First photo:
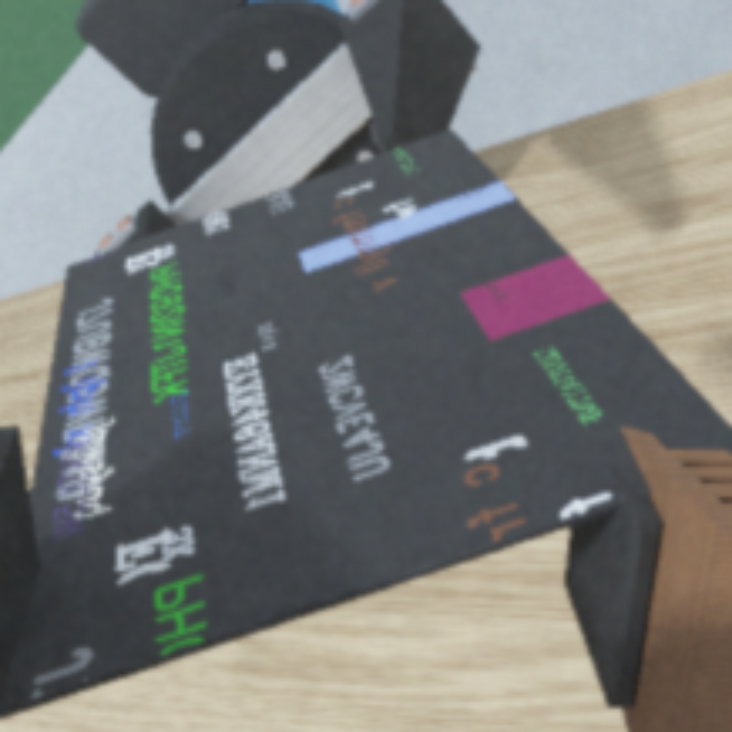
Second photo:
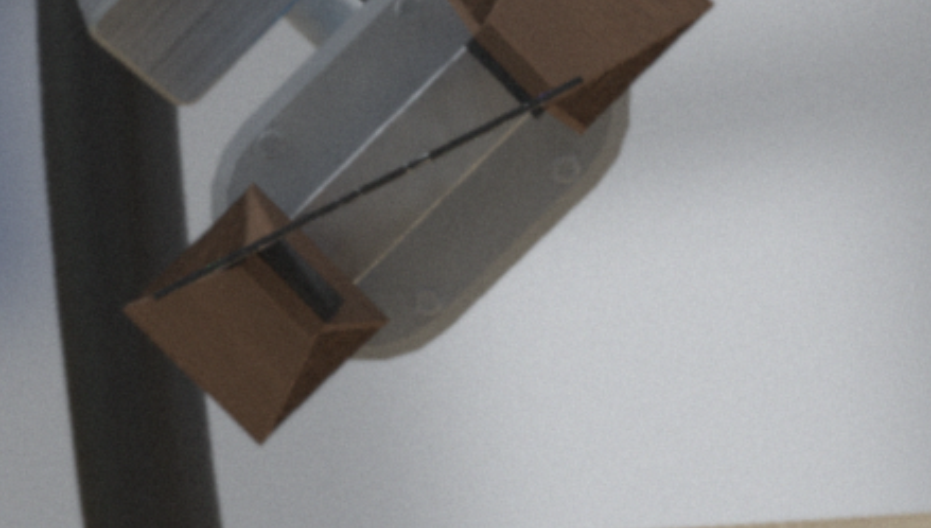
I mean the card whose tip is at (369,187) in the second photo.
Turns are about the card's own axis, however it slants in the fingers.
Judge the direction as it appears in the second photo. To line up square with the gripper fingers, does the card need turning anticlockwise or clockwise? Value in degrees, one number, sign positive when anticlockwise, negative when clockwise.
17.2
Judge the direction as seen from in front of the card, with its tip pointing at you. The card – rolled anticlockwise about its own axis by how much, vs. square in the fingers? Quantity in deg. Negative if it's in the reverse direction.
-17.2
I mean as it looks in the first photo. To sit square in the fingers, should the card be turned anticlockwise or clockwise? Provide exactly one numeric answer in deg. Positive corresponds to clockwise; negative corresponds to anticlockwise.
17.2
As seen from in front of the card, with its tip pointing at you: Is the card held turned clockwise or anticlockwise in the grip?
Clockwise
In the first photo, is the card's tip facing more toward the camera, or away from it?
Away
